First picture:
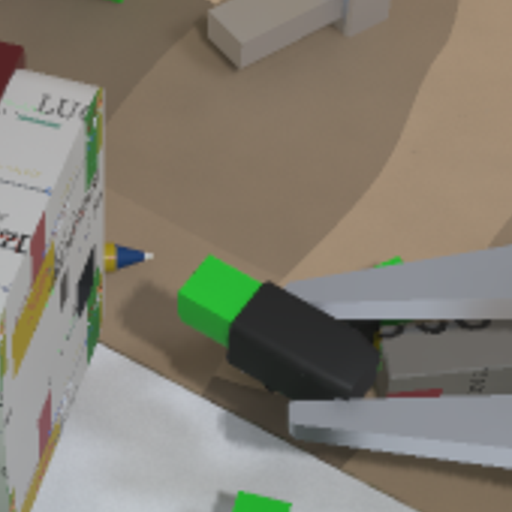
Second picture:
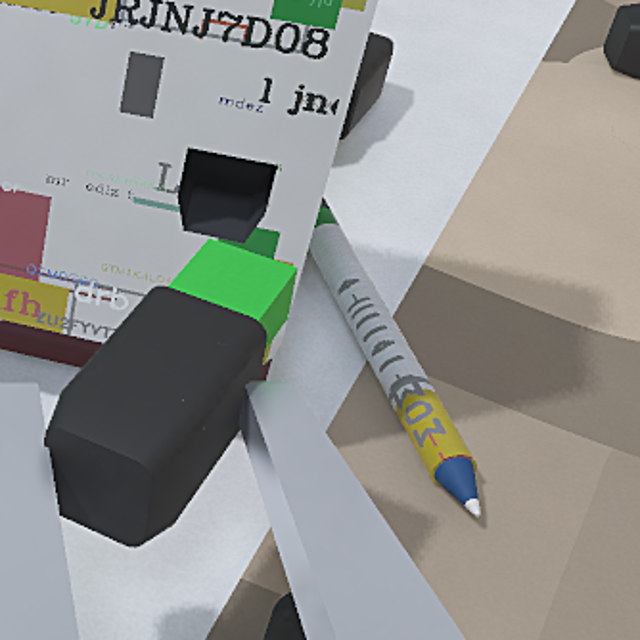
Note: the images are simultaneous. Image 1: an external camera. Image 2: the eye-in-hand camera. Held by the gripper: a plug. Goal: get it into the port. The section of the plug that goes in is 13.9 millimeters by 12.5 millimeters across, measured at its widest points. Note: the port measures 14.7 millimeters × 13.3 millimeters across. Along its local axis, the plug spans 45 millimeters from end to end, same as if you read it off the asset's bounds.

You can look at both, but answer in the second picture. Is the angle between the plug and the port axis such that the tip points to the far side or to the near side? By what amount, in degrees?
Near side, 1°

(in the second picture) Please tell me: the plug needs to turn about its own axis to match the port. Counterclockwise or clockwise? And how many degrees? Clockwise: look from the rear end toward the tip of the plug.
Clockwise, 4°

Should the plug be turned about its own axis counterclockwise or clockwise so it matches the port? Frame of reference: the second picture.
Clockwise

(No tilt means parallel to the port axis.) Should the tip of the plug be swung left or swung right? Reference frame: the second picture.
It should be swung left.
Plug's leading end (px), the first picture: (192, 290)
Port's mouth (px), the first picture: (85, 284)
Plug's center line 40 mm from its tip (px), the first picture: (344, 376)
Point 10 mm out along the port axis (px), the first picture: (128, 295)
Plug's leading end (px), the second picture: (246, 293)
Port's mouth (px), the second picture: (222, 197)
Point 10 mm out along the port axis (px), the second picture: (215, 232)
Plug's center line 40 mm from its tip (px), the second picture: (112, 464)
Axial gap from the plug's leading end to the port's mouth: 23.3 mm
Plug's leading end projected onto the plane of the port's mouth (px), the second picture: (260, 205)
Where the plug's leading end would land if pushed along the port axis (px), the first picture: (93, 265)

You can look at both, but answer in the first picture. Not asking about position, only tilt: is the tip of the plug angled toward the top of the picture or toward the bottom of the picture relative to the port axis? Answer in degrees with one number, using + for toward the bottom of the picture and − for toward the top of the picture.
-15
